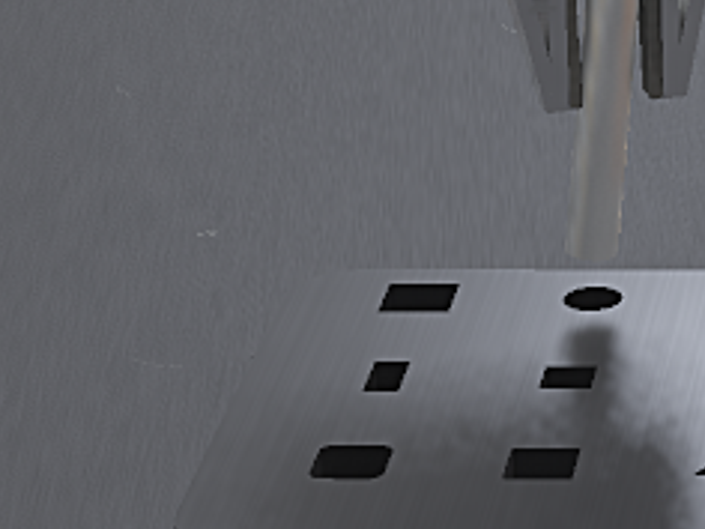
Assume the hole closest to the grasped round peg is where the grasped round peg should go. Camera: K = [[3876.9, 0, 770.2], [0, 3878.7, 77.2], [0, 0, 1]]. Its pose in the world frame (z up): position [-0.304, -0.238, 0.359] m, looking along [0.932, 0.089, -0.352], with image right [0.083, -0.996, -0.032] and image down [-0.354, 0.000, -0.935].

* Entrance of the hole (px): (592, 298)
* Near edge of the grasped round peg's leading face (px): (591, 260)
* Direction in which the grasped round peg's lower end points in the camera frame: [-0.09, 0.95, 0.30]
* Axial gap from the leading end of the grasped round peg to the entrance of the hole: 9 mm
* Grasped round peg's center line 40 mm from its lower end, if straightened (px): (578, 17)
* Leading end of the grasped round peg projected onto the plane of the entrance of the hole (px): (593, 300)
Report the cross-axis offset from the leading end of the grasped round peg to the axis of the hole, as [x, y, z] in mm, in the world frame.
[0.5, 0.2, 0.0]
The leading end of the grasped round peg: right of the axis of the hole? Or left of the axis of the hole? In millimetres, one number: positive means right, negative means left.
0
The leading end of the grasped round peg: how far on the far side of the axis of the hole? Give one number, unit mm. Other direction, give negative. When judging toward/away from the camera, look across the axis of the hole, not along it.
-1
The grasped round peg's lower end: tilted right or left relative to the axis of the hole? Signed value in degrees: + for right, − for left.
-7.4
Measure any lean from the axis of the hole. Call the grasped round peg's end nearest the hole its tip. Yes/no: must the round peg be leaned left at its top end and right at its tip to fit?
yes
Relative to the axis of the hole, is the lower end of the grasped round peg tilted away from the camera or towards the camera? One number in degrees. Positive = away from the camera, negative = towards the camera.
-2.4
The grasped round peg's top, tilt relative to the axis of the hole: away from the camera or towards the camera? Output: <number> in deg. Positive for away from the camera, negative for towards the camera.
+2.4
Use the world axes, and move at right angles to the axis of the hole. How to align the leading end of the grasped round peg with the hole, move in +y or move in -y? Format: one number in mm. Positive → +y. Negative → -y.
0
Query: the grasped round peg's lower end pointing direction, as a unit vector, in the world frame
[-0.06, 0.12, -0.99]
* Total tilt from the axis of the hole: 7.8°
